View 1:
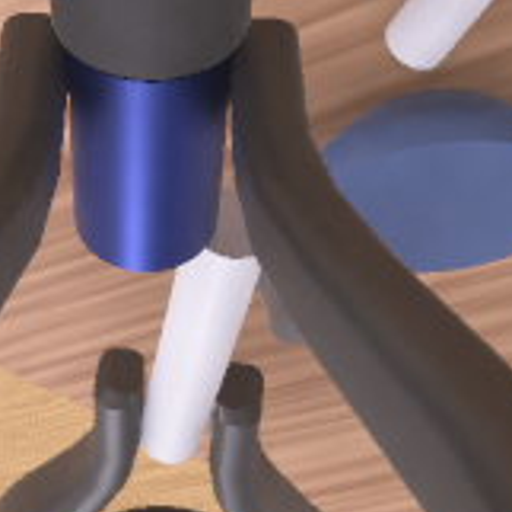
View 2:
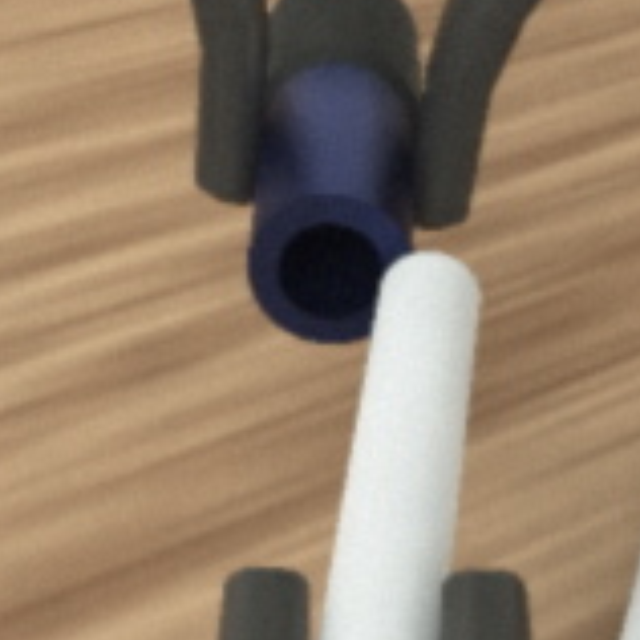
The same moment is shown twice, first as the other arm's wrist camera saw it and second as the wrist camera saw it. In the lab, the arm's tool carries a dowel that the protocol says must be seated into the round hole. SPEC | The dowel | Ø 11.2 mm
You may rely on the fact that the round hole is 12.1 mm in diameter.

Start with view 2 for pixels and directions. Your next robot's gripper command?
Tilt the dowel's tail end 6° right and 5° to the near side, pivoting on its leading end. Move the dowel 11 mm left and 2 mm to the near side. Then slide it straight in.
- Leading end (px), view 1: (232, 222)
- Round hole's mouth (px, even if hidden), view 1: (146, 213)
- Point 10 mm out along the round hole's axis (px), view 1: (145, 260)
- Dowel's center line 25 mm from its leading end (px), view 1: (204, 314)
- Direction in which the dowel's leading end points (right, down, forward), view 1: [0.11, -0.64, -0.76]
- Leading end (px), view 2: (430, 295)
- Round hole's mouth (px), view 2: (330, 272)
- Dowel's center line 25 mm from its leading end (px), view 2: (409, 444)
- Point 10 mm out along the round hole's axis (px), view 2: (328, 321)
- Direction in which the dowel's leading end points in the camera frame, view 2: [0.10, -0.78, 0.62]
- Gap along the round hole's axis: 2 mm
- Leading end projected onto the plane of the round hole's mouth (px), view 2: (430, 287)
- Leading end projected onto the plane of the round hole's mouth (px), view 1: (232, 213)
